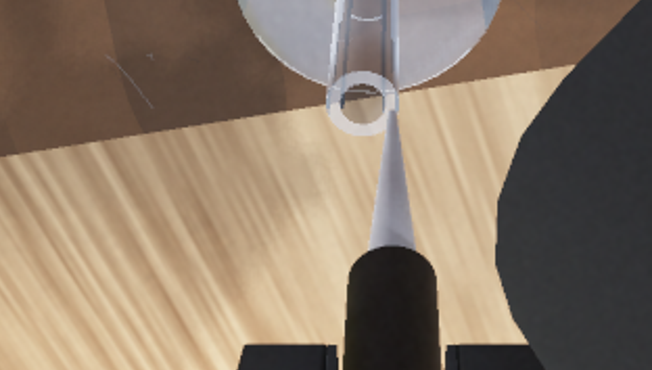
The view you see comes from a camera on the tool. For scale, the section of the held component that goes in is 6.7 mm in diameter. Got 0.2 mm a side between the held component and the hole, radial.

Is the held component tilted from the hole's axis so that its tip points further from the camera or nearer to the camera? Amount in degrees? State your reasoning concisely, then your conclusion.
If it were straight, the held component would be seen about 29° from end-on
It's seen about 26° from end-on
Its back end leans 29 - 26 = 3° nearer to the camera, so its tip points further from the camera
Final answer: Further, 3 degrees

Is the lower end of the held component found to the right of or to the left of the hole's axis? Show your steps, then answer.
Tip at (392, 113), hole at (362, 104)
Gap along the axis ≈ 4.3 mm
Pushed straight in, it lands at (392, 100)
Its miss has a component of 29.6 px to the right
Scale that way ≈ 6.38 px/mm
Offset = 29.6 / 6.38 = 4.6 mm
Final answer: Right

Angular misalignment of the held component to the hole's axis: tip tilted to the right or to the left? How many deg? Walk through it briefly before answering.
Tip at (392, 113)
50 mm back along its center line: (392, 306)
If it were straight, that would be at (392, 321)
The difference has a component of 1.1 px to the left
At about 8.61 px/mm, that's 1.1 / 8.61 = 0.1 mm
Its back end leans asin(0.1 / 50) = 0° that way
Final answer: 0 degrees

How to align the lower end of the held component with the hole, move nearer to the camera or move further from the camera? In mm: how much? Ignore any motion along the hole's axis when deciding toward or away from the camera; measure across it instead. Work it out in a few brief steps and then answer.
Tip at (392, 113), hole at (362, 104)
Gap along the axis ≈ 4.3 mm
Pushed straight in, it lands at (392, 100)
Its miss has a component of 4.7 px nearer to the camera
Scale that way ≈ 5.67 px/mm
Offset = 4.7 / 5.67 = 0.8 mm
Final answer: Further, 0.8 mm

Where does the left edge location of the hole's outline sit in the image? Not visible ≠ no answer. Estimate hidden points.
(339, 103)

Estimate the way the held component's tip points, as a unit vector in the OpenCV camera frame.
[0.00, -0.55, 0.84]
